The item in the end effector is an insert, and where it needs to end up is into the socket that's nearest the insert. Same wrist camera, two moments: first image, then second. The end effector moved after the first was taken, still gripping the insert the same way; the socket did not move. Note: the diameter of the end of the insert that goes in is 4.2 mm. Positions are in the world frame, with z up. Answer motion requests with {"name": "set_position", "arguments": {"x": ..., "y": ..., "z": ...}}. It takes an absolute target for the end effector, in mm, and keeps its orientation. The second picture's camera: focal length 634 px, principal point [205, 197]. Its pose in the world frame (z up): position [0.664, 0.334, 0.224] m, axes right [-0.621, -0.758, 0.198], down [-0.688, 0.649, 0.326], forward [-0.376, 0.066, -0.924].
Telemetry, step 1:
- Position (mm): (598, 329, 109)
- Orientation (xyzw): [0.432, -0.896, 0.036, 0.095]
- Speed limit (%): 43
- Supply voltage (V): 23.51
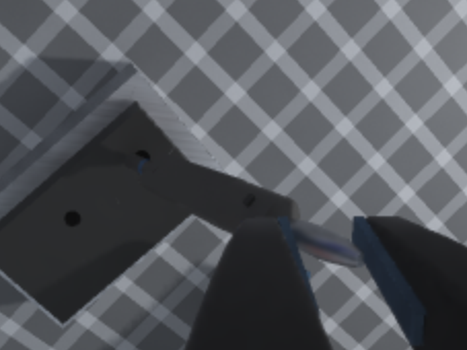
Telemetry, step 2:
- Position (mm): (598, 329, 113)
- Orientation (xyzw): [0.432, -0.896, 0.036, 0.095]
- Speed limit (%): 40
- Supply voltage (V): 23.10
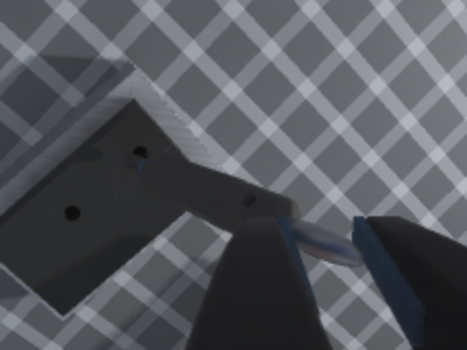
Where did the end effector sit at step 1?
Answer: (598, 329, 109)

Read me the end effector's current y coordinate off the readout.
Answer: 329

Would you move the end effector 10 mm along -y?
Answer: {"name": "set_position", "arguments": {"x": 598, "y": 319, "z": 113}}

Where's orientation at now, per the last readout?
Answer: [0.432, -0.896, 0.036, 0.095]
